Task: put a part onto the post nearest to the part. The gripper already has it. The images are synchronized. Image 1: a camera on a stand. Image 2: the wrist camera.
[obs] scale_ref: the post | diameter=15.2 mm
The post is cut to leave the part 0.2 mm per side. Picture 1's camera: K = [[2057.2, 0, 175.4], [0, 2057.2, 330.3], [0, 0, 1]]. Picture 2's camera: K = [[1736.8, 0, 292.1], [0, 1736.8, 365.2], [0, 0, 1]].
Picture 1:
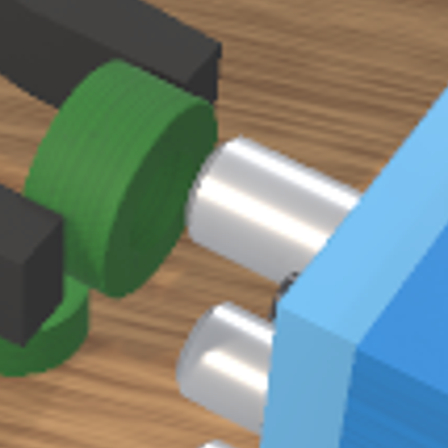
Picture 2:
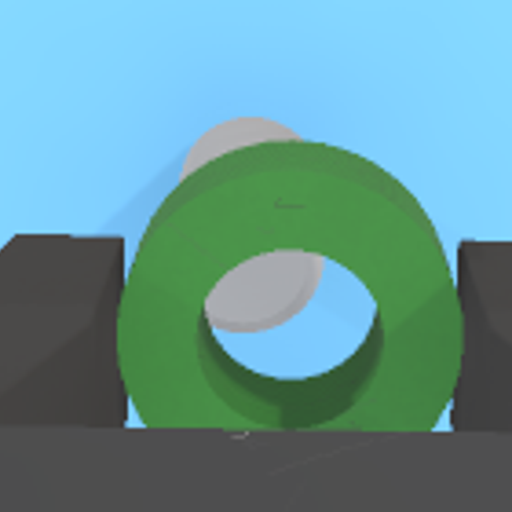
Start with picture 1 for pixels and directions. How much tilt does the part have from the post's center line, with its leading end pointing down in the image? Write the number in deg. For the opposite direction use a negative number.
1
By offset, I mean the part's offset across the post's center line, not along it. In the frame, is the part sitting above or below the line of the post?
Below
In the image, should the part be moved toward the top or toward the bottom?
Top
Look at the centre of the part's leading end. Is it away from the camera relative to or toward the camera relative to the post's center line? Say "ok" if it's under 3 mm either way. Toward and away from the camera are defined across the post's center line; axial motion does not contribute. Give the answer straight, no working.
ok
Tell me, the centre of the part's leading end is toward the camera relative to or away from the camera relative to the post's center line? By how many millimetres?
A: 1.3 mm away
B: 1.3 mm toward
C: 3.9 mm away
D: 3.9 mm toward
B
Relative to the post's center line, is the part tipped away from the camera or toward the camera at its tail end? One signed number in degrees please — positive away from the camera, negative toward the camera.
-1
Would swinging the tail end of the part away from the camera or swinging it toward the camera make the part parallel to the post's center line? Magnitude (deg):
away, 1°
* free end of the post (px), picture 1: (209, 185)
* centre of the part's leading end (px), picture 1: (161, 202)
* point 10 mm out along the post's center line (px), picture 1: (145, 154)
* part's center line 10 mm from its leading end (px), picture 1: (98, 170)
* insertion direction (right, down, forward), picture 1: [0.85, 0.43, -0.31]
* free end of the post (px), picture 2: (242, 260)
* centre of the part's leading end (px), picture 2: (290, 297)
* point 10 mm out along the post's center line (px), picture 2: (238, 292)
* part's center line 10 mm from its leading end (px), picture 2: (290, 330)
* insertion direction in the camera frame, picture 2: [0.00, -0.34, 0.94]
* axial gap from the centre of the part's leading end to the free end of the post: 4.6 mm
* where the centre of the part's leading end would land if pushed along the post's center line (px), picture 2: (290, 282)
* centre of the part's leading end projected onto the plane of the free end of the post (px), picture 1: (191, 216)
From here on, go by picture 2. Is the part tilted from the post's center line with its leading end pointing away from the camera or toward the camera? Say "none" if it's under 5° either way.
none
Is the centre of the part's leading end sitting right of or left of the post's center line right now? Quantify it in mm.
right, 4.6 mm
